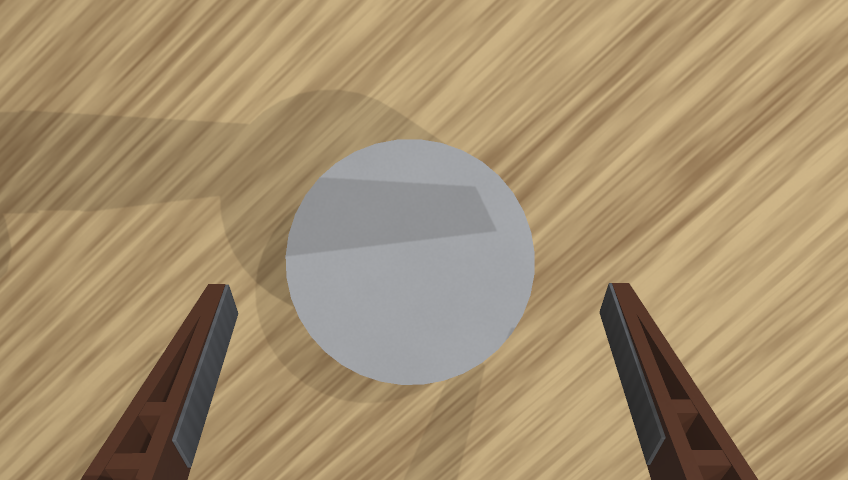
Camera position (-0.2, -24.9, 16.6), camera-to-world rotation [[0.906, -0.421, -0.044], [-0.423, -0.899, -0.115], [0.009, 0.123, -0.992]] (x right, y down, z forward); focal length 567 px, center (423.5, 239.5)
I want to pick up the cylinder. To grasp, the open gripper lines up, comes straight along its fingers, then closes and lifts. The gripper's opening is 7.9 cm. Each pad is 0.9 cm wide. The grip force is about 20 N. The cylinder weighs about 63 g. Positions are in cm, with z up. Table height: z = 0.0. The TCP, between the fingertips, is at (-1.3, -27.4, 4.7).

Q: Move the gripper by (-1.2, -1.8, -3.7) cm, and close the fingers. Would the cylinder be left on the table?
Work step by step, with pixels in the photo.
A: Open fingertips: (268, 341) and (547, 340)
Their height above the table: 1.0 cm
Way in: clear.
The fingers overlap it by 1.4 cm from their tips.
They meet a corner or a slope.
That's too steep for friction to hold.
Answer: Yes.

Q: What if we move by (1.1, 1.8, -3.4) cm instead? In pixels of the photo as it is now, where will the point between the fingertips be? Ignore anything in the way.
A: (426, 192)

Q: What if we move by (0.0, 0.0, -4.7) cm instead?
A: (419, 262)

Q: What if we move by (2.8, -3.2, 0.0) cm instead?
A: (600, 374)
